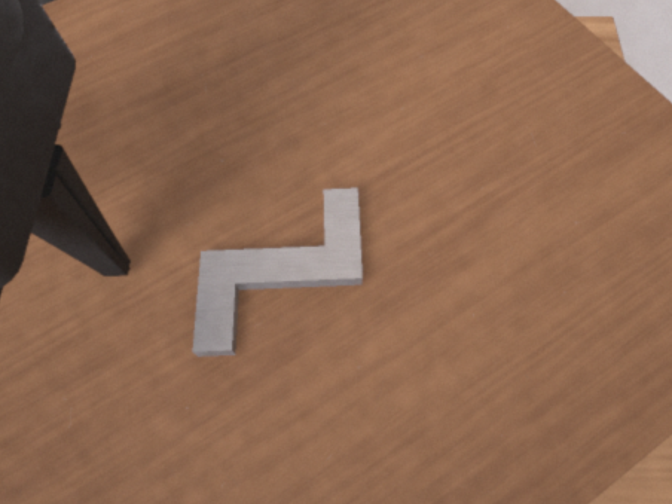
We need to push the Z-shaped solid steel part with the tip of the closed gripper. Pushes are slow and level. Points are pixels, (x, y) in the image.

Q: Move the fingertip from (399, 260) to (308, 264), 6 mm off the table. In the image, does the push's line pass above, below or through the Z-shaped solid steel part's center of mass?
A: Through it

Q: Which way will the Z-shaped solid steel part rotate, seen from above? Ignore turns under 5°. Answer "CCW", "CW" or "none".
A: none
